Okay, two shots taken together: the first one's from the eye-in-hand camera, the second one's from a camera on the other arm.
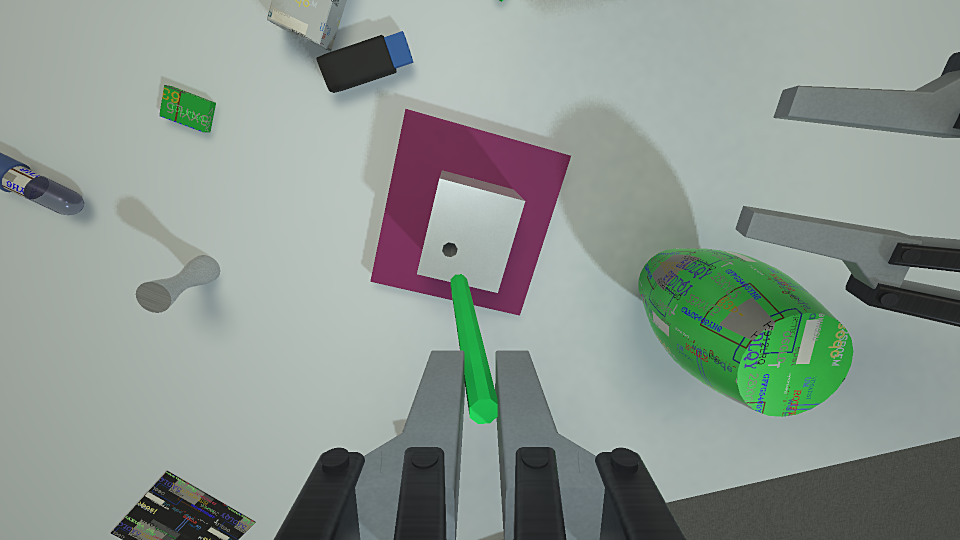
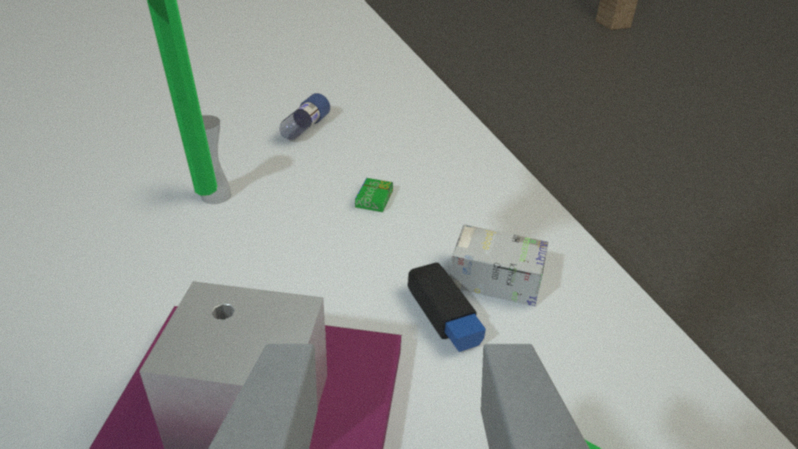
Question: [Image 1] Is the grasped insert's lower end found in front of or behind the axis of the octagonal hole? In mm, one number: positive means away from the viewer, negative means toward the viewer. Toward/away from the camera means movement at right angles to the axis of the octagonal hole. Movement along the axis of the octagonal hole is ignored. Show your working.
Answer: Image 1: tip at (458, 282), octagonal hole at (449, 249)
Image 2: tip at (206, 189), octagonal hole at (223, 311)
Let g be the gap along the axis, d the offset away from image 1's camera, and s the offset to the right in image 1
s ≈ 4.4 mm
In image 1 it looks 13.5 mm out along the axis: 0.27 g + 0.96 d - 0.03 s = 13.5
In image 2 it looks 40.7 mm out along the axis: 0.72 g + 0.16 d - 0.67 s = 40.7
Solving: g = 61.3 mm, d = -3.0 mm
Answer: -3.0
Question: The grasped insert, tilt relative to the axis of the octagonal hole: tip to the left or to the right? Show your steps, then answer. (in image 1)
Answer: Tip at (458, 282)
50 mm back along its center line: (470, 340)
If it were straight, that would be at (460, 336)
The difference has a component of 10.1 px to the right
At about 3.18 px/mm, that's 10.1 / 3.18 = 3.2 mm
Its rear end leans asin(3.2 / 50) = 4° that way, so its tip points to the left
Answer: left
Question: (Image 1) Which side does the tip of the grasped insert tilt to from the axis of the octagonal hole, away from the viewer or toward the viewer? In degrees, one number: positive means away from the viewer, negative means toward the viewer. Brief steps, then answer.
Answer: Tip at (458, 282)
50 mm back along its center line: (470, 340)
If it were straight, that would be at (460, 336)
The difference has a component of 4.2 px away from the viewer
At about 2.87 px/mm, that's 4.2 / 2.87 = 1.5 mm
Its rear end leans asin(1.5 / 50) = 2° that way, so its tip points toward the viewer
Answer: -2
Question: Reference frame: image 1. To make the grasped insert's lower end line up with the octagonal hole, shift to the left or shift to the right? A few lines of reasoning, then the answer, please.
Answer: Tip at (458, 282), octagonal hole at (449, 249)
Gap along the axis ≈ 61.2 mm
Pushed straight in, it lands at (457, 245)
Its miss has a component of 7.9 px to the right
Scale that way ≈ 1.79 px/mm
Offset = 7.9 / 1.79 = 4.4 mm
Answer: left
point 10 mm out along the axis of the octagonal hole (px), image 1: (449, 254)
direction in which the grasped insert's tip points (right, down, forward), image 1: [-0.12, -0.34, 0.93]
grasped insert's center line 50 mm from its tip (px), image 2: (172, 47)
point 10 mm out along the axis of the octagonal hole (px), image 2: (219, 293)
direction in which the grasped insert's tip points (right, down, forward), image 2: [-0.01, 0.75, 0.66]
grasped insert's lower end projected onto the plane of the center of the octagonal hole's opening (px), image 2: (229, 319)
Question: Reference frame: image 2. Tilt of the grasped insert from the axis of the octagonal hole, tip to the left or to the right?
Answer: right
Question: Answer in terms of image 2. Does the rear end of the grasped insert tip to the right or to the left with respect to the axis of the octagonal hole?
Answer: left
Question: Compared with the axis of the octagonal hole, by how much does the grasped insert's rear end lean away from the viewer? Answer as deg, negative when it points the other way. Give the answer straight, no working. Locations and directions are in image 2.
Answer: -3
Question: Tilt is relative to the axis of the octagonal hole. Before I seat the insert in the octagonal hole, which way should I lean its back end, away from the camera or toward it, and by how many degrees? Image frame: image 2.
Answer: Away from the camera, by 3 degrees.
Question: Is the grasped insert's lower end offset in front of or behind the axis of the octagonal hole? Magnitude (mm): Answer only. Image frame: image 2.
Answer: in front, 5.0 mm
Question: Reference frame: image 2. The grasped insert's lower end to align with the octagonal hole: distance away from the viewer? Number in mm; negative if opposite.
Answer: 5.0
